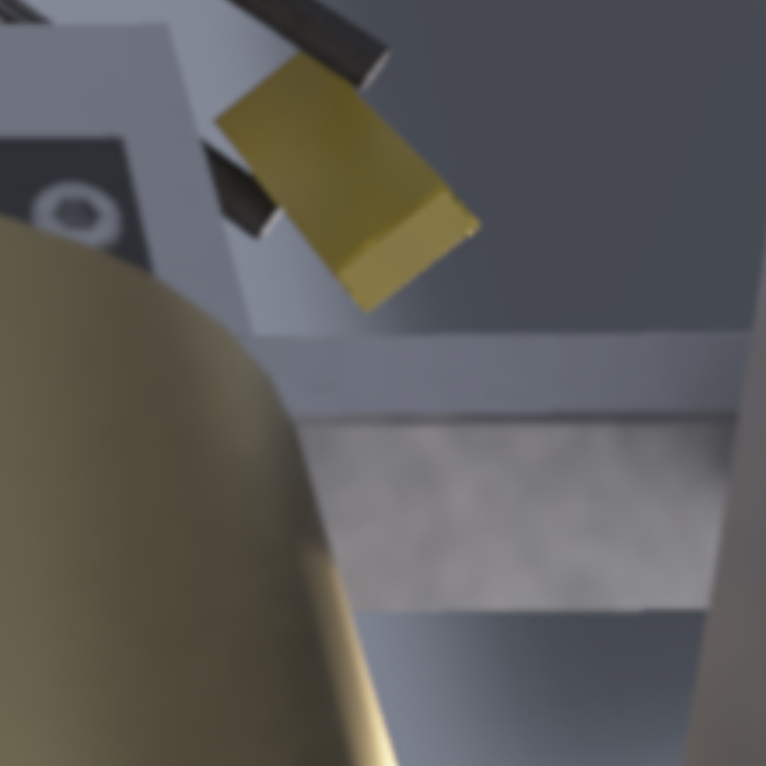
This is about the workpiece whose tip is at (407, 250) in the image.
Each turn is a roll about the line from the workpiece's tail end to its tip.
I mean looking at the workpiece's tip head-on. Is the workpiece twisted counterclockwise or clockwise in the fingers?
clockwise
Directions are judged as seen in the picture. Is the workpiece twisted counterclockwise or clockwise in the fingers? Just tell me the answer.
clockwise
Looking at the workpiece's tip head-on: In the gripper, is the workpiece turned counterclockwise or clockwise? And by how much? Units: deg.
22° clockwise
